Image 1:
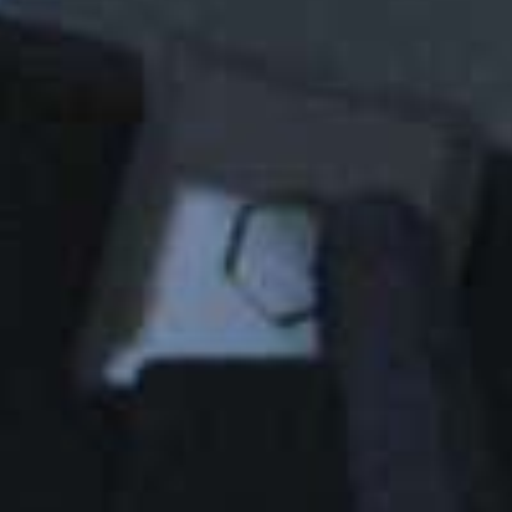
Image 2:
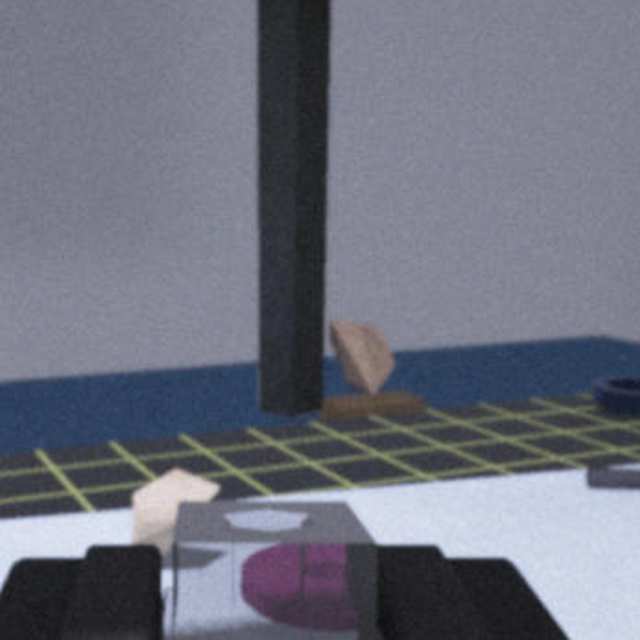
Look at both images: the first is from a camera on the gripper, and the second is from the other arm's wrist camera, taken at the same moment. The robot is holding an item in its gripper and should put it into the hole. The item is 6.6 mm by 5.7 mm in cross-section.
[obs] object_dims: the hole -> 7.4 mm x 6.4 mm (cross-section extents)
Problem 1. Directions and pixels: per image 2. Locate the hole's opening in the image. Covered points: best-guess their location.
(267, 519)
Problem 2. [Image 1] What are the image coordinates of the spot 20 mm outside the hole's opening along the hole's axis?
(350, 281)
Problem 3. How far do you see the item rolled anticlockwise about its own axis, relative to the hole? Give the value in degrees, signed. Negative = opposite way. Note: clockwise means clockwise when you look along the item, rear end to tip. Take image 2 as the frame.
0.0
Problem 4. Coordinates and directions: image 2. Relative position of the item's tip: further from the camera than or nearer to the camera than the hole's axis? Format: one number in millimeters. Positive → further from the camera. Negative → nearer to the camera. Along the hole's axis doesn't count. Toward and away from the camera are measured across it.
2.0
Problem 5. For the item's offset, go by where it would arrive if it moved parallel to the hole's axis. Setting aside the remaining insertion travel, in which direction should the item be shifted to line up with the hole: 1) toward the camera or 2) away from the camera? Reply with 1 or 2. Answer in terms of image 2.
1
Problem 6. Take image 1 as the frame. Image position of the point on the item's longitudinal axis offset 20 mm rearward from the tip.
(397, 388)
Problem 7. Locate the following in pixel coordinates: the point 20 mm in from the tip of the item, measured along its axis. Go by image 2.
(291, 188)
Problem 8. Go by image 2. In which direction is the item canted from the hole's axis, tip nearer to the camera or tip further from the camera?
further
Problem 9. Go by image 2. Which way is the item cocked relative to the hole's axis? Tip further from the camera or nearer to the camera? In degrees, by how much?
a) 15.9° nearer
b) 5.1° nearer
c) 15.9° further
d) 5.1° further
c
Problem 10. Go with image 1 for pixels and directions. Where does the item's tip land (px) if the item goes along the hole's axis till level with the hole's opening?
(347, 237)
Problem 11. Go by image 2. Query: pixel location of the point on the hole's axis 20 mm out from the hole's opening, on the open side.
(268, 298)
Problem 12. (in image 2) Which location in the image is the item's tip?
(289, 406)
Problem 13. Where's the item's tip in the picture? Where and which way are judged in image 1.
(374, 244)
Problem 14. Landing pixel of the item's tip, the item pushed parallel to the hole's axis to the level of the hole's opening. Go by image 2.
(289, 515)
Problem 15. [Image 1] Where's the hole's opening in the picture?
(300, 261)
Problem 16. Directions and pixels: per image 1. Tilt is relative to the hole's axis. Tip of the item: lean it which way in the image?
Left
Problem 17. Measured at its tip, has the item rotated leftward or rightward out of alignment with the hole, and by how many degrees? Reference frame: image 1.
Rightward, 5.1°
